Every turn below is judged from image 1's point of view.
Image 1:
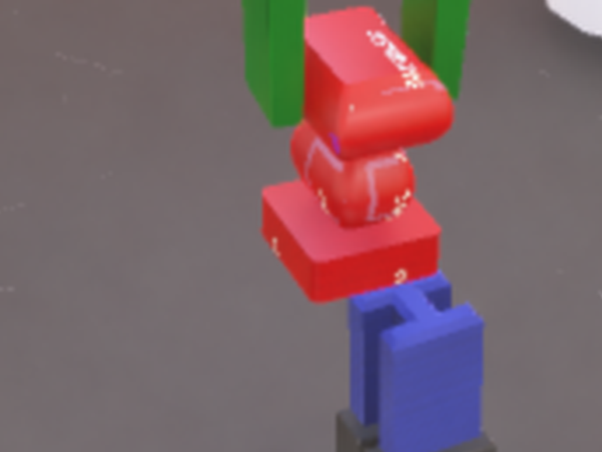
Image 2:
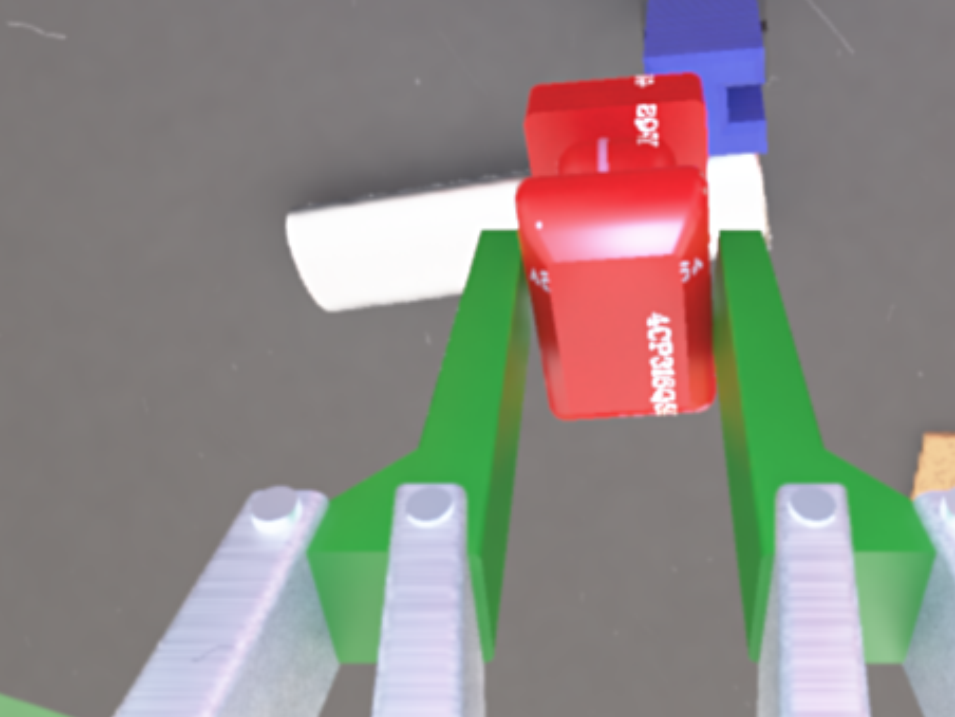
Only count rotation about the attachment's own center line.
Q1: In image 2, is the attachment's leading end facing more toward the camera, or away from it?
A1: away
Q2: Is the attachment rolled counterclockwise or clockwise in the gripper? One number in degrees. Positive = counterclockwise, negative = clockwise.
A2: 5
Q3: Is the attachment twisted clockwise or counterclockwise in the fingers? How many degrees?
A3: counterclockwise, 5°
